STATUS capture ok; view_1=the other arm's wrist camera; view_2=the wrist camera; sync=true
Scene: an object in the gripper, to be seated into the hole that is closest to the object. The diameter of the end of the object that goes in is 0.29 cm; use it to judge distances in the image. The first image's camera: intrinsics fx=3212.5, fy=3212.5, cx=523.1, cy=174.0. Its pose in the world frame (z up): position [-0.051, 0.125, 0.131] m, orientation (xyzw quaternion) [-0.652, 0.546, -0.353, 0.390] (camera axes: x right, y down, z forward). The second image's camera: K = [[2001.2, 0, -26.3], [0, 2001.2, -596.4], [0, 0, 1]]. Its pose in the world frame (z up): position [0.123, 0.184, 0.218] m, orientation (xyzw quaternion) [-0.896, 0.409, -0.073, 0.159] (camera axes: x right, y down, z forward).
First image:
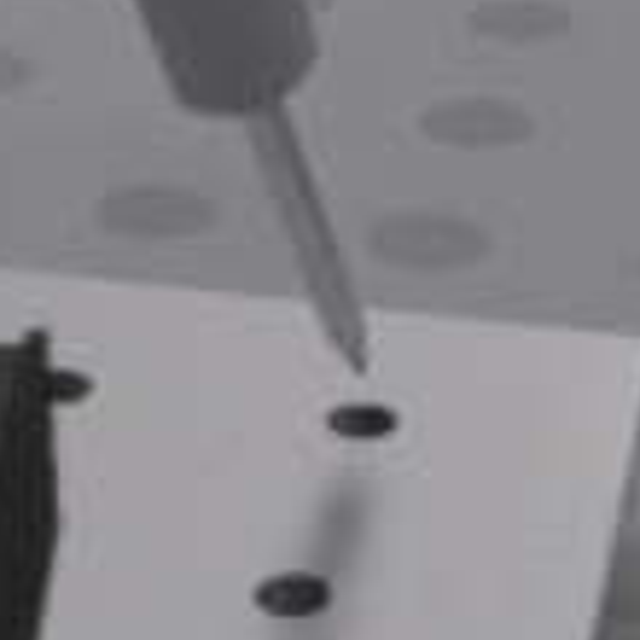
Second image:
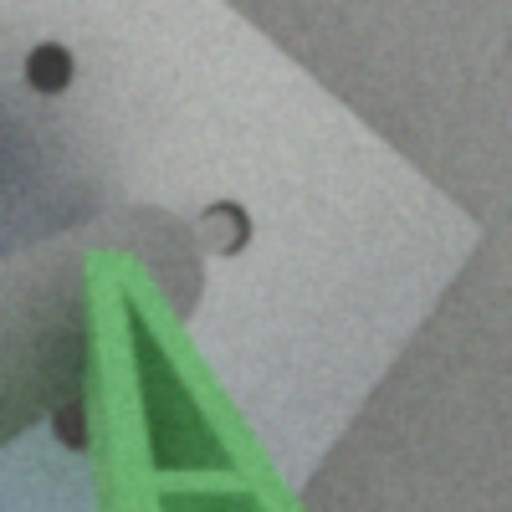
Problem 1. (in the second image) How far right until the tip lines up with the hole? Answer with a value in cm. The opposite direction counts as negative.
-0.03
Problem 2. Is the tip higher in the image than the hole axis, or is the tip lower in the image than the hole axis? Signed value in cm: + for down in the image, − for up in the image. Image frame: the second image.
-0.05
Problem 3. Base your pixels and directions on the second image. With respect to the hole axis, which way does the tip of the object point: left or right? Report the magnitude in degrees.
21° right
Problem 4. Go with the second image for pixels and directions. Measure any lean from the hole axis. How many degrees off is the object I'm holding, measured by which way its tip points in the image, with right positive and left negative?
21°
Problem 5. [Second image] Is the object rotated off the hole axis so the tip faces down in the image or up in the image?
Up
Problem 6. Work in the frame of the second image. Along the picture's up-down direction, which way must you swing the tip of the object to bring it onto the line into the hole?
Downward
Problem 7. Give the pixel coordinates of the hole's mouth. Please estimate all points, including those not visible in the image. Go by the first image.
(362, 421)
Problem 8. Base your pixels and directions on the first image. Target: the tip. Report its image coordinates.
(362, 373)
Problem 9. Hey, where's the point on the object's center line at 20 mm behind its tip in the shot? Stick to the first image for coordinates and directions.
(280, 158)
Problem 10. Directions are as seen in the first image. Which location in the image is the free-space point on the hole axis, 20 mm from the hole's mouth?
(365, 156)
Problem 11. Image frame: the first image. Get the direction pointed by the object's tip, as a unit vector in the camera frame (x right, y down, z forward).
[0.23, 0.72, 0.65]
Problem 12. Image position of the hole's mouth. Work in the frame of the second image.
(226, 227)
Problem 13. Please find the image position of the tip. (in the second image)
(233, 223)
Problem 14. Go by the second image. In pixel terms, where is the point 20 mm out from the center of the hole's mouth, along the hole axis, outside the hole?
(254, 237)
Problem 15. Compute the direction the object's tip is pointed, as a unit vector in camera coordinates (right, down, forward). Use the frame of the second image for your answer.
[0.36, 0.24, 0.90]
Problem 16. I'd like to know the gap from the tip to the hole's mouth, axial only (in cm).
0.34
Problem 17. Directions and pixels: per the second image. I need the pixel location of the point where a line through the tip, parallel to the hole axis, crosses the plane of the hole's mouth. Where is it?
(228, 222)
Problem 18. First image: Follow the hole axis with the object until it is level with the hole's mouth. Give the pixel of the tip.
(361, 417)
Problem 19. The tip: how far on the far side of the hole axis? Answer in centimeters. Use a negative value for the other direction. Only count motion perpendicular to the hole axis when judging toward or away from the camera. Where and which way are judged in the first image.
0.05
